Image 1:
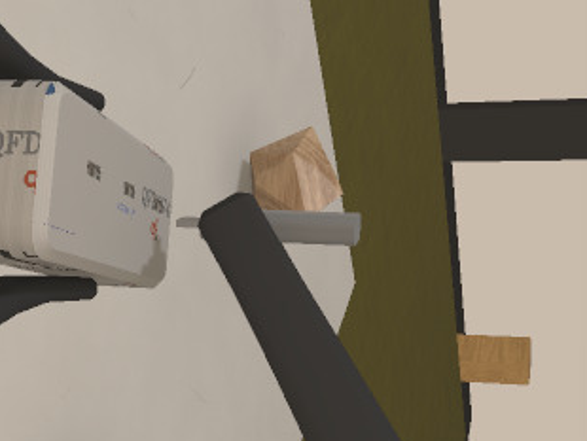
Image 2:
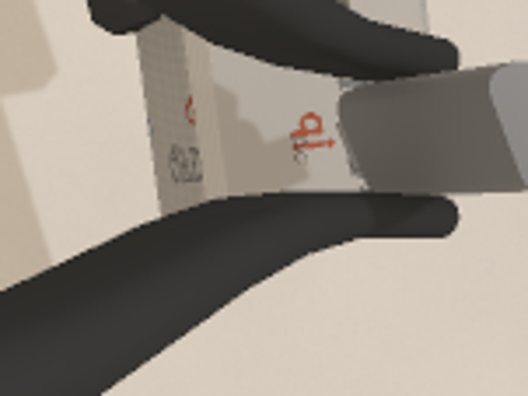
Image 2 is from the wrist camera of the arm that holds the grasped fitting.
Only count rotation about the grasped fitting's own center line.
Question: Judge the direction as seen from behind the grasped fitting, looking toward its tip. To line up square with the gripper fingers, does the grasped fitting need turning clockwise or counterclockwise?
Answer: Clockwise
